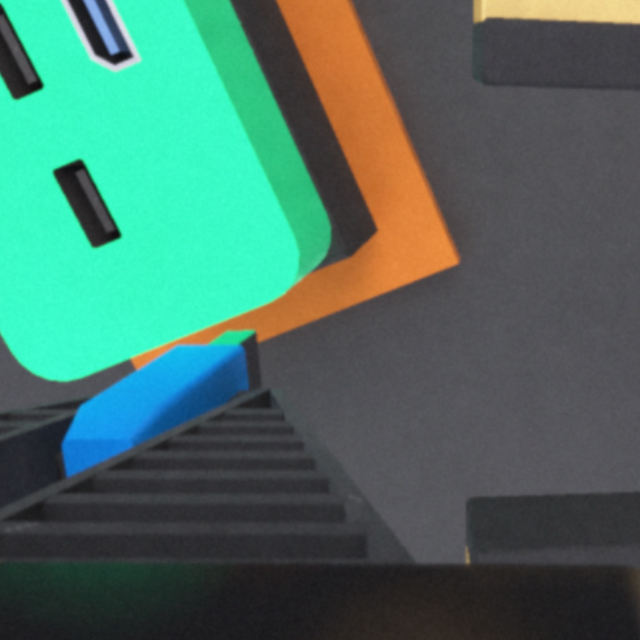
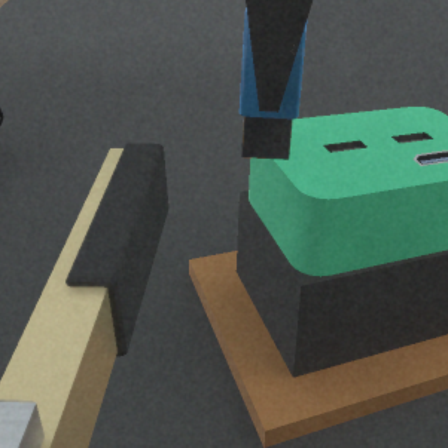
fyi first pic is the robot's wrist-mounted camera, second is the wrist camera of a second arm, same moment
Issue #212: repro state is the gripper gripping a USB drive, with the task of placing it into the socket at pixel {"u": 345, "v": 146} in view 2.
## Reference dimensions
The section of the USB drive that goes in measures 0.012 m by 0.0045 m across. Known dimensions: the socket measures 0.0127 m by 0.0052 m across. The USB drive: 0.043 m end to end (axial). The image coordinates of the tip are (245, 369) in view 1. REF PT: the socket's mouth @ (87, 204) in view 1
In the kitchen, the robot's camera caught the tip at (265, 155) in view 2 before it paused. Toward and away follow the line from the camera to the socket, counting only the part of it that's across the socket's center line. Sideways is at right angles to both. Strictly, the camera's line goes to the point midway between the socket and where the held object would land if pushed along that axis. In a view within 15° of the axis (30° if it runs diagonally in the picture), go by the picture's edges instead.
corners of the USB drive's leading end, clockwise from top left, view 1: (226, 330), (257, 330), (264, 407), (234, 408)
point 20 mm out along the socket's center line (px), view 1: (14, 223)
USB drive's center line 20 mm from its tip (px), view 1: (191, 414)
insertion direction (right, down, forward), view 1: [-0.01, -0.27, 0.96]
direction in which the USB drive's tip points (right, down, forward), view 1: [0.03, -0.26, 0.97]
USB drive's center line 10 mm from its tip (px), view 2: (268, 118)
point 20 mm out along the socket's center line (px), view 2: (352, 82)
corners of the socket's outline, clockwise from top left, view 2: (322, 145), (360, 140), (368, 147), (329, 152)
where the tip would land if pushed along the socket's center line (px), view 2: (263, 182)
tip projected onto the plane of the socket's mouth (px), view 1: (260, 354)
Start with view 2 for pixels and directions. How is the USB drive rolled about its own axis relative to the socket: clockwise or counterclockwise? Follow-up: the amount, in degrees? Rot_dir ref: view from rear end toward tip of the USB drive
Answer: clockwise, 20.8 degrees
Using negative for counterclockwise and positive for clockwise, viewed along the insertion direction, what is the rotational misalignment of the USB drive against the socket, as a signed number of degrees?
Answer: +20.8°
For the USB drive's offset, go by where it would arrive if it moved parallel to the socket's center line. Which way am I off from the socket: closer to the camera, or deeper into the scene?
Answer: Closer to the camera.
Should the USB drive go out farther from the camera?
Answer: Yes
